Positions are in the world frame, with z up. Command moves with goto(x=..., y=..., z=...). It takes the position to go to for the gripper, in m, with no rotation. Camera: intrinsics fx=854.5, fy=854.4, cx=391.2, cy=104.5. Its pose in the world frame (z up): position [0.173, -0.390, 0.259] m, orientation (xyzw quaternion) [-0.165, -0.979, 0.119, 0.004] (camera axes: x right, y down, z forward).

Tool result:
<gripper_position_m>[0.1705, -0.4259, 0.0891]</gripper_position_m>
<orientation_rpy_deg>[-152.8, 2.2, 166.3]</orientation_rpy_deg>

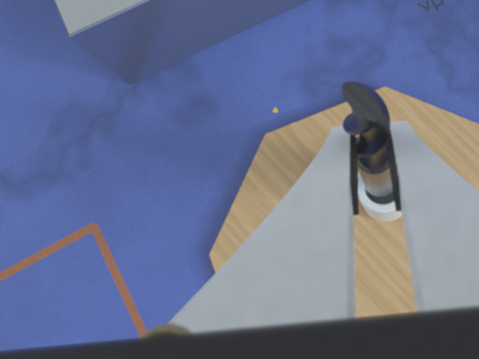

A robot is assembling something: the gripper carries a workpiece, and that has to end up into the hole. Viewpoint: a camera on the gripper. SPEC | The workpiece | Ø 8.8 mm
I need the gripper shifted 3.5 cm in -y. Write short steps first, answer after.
Now at [0.1705, -0.4259, 0.0891]
Move by [0.0000, -0.0350, 0.0000]
x: 0.1705 + 0.0000 = 0.1705
y: -0.4259 - 0.0350 = -0.4609
z: 0.0891 + 0.0000 = 0.0891
Final answer: goto(x=0.1705, y=-0.4609, z=0.0891)

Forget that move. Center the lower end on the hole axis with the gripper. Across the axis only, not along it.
goto(x=0.1703, y=-0.4254, z=0.0891)
